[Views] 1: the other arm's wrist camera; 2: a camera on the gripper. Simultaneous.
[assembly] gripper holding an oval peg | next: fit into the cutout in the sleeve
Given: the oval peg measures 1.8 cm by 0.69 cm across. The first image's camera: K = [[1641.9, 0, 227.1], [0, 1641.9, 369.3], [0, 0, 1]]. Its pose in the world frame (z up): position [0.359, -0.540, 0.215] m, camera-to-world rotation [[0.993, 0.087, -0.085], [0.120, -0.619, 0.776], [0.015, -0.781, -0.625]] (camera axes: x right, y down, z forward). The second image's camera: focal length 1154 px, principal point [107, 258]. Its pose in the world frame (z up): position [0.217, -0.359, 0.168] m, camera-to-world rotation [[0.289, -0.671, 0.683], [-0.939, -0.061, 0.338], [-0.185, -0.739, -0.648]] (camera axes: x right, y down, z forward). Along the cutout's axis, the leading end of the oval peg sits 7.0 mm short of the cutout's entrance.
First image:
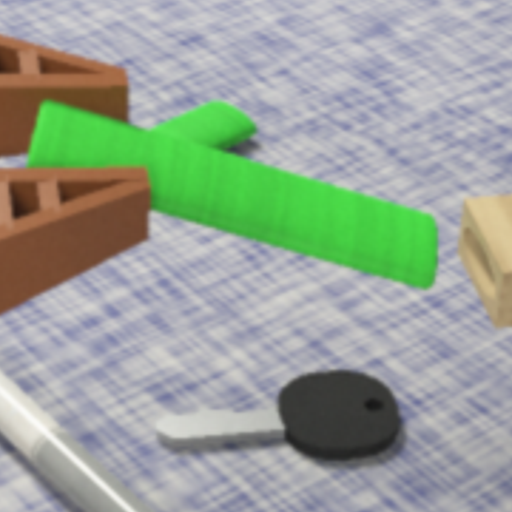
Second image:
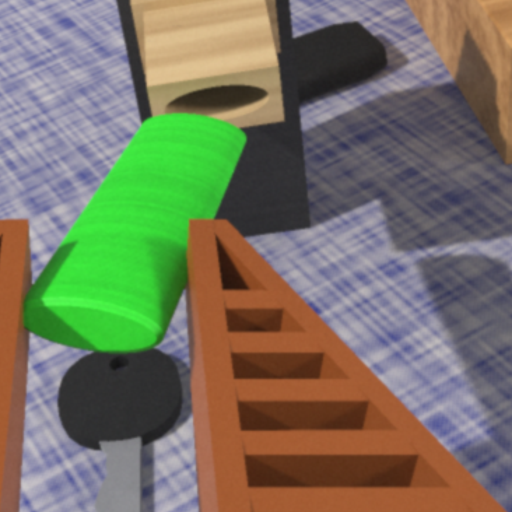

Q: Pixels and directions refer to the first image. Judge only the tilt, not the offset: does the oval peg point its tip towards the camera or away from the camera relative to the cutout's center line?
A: Away
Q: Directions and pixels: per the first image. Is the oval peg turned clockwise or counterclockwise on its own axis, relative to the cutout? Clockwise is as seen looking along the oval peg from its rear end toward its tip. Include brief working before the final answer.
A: Across its tip, its midline runs from [426, 263] to [438, 242]
Matched to the cutout, that would run from [426, 265] to [438, 240]
So it's rolled about 11° clockwise
Answer: Clockwise
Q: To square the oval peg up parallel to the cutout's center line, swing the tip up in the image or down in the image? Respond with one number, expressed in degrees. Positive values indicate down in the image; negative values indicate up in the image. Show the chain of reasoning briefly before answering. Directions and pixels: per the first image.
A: Tip at [432, 252]
50 mm back along its center line: [152, 170]
If it were straight, that would be at [142, 279]
The difference has a component of 107.7 px up in the image
At about 6.05 px/mm, that's 107.7 / 6.05 = 17.8 mm
Its rear end leans asin(17.8 / 50) = 21° that way, so its tip points down in the image
Answer: -21
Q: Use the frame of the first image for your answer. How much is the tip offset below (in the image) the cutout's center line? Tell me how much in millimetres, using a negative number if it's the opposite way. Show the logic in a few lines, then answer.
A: Tip at [432, 252], cutout at [479, 262]
Gap along the axis ≈ 7.0 mm
Pushed straight in, it lands at [471, 249]
Its miss has a component of 13.7 px up in the image
Scale that way ≈ 5.87 px/mm
Offset = 13.7 / 5.87 = 2.3 mm
Answer: -2.3
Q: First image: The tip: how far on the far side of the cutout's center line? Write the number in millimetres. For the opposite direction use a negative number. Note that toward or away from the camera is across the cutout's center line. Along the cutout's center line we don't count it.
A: +3.6
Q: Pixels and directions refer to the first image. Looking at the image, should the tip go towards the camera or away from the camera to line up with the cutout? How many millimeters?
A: 3.6 mm towards
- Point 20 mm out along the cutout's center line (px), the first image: [364, 273]
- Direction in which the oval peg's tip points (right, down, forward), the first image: [0.95, 0.26, 0.18]
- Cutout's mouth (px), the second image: [216, 103]
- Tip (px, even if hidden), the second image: [193, 132]
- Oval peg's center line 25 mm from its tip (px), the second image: [164, 185]
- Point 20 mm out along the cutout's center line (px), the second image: [225, 173]
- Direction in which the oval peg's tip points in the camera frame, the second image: [0.24, -0.42, 0.88]
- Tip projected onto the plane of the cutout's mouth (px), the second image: [191, 108]
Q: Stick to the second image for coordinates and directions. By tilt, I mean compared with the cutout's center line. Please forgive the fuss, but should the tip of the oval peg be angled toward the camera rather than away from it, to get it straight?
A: Yes
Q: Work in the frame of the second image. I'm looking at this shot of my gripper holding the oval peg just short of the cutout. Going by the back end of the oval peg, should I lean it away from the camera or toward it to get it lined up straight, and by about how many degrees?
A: Away from the camera, 18°
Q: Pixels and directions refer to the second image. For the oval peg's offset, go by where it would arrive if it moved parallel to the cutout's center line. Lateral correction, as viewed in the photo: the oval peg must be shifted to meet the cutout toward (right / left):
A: Right
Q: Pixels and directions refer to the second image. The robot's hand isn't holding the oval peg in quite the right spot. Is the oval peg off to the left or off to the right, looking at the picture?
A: It's off to the left.
